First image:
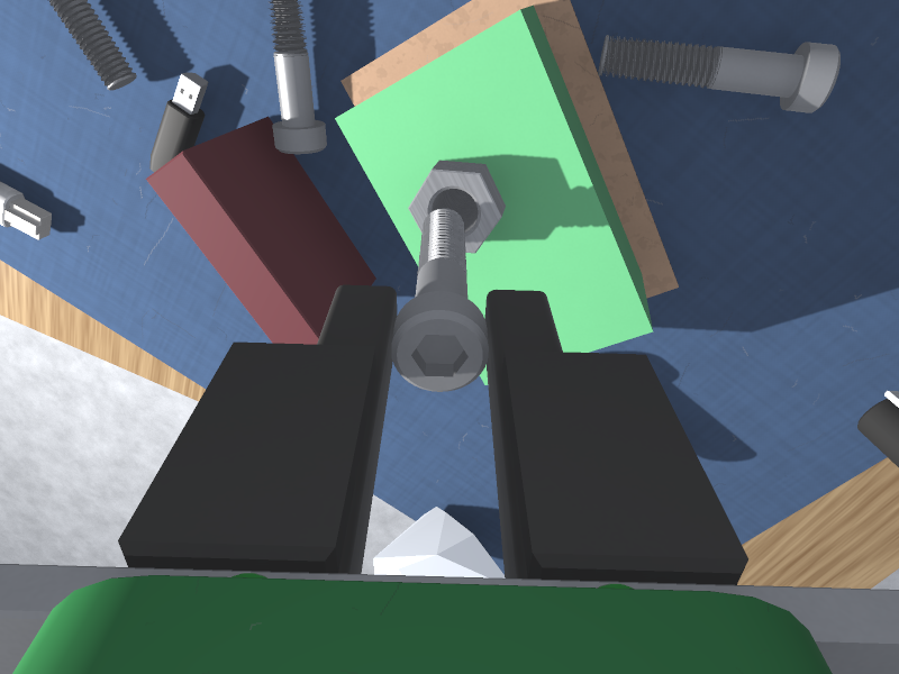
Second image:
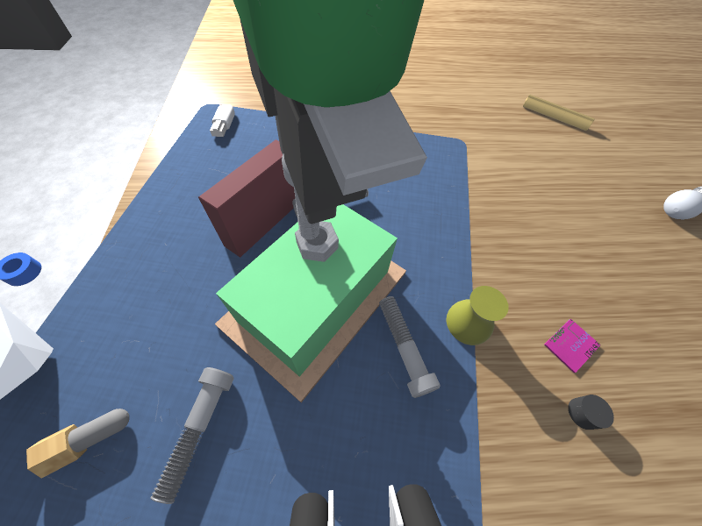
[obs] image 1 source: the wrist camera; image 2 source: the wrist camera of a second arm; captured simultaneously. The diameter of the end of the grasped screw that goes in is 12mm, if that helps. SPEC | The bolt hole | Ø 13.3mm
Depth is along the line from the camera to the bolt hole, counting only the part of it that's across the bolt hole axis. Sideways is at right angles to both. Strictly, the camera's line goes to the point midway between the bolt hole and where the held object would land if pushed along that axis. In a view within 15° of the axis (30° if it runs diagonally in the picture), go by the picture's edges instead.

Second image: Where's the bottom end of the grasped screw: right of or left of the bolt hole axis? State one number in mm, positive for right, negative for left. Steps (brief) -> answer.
Tip at (309, 231), bolt hole at (316, 235)
Gap along the axis ≈ 2.9 mm
Pushed straight in, it lands at (309, 234)
Its miss has a component of 6.6 px left
Scale that way ≈ 1.67 px/mm
Offset = 6.6 / 1.67 = 4.0 mm
Answer: -4.0

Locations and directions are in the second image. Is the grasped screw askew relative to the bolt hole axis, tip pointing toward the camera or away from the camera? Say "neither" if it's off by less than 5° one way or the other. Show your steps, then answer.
If it were straight, the grasped screw would be seen about 38° from end-on
It's seen about 27° from end-on
Its rear end leans 38 - 27 = 11° toward the camera, so its tip points away from the camera
Answer: away

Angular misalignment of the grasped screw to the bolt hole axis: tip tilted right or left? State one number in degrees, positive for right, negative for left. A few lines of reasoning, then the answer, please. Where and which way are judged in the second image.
Tip at (309, 231)
10 mm back along its center line: (308, 223)
If it were straight, that would be at (308, 220)
The difference has a component of 0.5 px right
At about 1.77 px/mm, that's 0.5 / 1.77 = 0.3 mm
Its rear end leans asin(0.3 / 10) = 2° that way, so its tip points left
Answer: -2

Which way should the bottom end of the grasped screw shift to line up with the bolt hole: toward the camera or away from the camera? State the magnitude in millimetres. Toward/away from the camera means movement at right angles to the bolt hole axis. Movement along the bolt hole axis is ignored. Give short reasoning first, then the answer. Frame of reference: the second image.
The second image: tip at (309, 231), bolt hole at (316, 235)
The first image: tip at (443, 227), bolt hole at (454, 212)
Let g be the gap along the axis, d the offset away from the second image's camera, and s the offset to the right in the second image
s ≈ -3.9 mm
In the second image it looks 2.8 mm out along the axis: 0.6 g + 0.8 d + 0.01 s = 2.8
In the first image it looks -0.5 mm across the axis (right is positive): -0.97 d - 0.22 s = -0.5
Solving: g = 2.9 mm, d = 1.4 mm
Answer: toward, 1.4 mm
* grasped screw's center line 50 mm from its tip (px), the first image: (441, 316)
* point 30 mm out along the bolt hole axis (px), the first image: (430, 253)
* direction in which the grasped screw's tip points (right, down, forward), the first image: [0.01, -0.53, 0.85]
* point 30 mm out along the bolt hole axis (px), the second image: (313, 200)
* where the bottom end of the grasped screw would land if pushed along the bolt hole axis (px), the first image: (445, 224)
